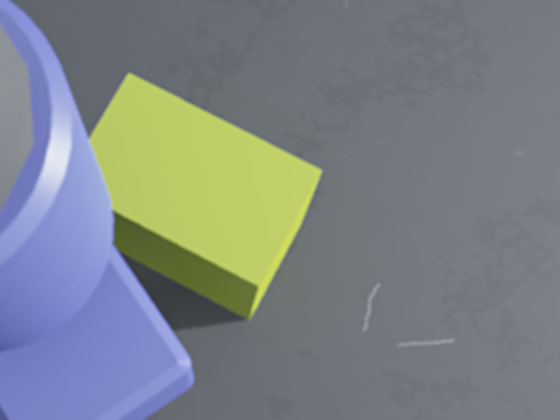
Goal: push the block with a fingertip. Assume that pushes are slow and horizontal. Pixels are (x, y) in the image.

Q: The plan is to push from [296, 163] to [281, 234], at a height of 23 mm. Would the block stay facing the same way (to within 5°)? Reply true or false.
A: false
